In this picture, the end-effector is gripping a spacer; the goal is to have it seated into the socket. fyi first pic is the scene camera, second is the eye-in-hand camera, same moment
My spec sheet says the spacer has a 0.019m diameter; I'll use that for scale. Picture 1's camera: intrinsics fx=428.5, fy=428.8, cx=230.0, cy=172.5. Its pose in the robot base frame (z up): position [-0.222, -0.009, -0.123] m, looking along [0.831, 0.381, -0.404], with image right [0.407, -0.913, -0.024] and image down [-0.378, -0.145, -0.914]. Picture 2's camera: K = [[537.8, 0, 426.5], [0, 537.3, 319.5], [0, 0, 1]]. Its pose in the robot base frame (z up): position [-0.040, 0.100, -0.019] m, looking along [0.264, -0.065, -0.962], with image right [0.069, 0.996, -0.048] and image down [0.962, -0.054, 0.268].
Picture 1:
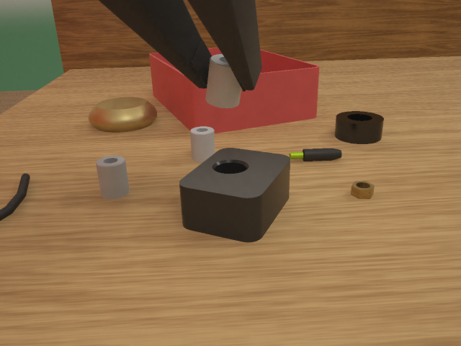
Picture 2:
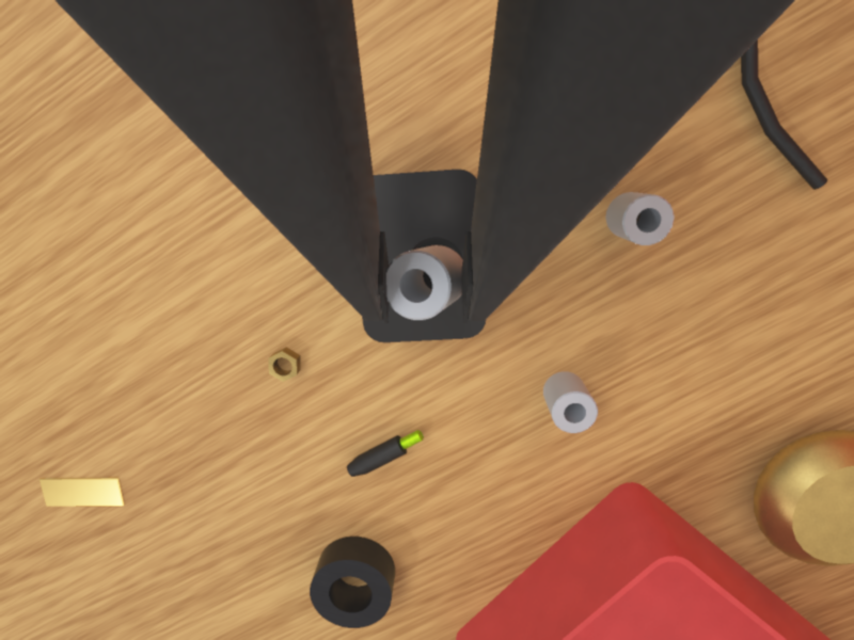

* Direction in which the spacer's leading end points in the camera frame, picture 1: [-0.13, 0.83, 0.55]
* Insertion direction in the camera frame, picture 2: [0.05, -0.27, 0.96]
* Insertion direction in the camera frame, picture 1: [0.02, 0.91, 0.40]
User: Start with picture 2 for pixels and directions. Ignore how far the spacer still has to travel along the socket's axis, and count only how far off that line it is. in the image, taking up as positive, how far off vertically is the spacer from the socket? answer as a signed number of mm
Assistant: +4.0 mm
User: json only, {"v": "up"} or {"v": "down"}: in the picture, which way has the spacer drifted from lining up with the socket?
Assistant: {"v": "up"}
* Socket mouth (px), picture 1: (230, 166)
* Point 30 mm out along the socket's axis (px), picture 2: (432, 281)
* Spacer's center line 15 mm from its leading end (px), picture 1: (225, 75)
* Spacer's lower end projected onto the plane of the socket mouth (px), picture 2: (440, 256)
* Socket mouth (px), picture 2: (435, 266)
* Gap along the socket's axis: 41.2 mm
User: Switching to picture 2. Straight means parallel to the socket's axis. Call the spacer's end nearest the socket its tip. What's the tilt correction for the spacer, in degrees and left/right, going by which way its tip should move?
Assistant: 12.4° left
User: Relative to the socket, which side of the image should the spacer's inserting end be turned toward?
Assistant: Left
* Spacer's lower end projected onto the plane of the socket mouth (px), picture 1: (224, 168)
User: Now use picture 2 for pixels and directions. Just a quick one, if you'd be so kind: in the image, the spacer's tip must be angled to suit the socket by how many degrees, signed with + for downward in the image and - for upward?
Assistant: -4.3°
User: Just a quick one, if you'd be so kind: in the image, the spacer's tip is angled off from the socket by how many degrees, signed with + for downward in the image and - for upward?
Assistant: +4.3°
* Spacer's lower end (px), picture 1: (222, 100)
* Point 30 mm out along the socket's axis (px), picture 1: (229, 118)
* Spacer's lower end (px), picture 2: (437, 276)
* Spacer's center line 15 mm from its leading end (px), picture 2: (424, 282)
